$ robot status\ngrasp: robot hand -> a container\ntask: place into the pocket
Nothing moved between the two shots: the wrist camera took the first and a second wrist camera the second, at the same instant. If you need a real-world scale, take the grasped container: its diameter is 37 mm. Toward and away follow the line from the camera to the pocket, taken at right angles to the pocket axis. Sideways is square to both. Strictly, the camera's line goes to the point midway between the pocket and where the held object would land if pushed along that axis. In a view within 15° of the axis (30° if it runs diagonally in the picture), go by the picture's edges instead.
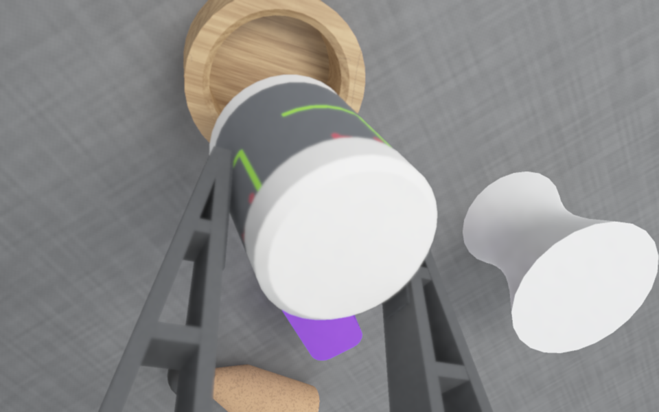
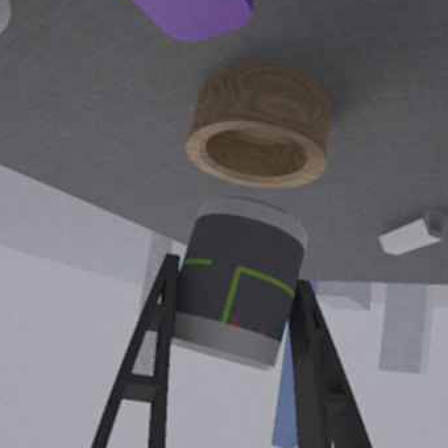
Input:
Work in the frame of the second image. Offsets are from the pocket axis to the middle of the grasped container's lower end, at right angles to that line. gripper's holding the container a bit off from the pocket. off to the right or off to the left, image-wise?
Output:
to the right
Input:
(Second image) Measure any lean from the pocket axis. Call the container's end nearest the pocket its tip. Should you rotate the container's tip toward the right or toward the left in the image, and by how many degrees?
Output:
Toward the left, 8°
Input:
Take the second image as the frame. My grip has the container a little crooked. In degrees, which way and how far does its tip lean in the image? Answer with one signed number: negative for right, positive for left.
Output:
-8°
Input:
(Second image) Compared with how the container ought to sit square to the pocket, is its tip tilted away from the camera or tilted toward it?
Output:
Away from the camera
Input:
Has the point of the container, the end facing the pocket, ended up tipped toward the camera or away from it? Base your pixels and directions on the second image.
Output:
Away from it
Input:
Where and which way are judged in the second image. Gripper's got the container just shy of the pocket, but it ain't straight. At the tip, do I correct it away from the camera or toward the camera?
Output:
Toward
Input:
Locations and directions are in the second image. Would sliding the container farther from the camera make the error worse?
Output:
No
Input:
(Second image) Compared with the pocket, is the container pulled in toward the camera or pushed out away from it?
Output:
Pulled in
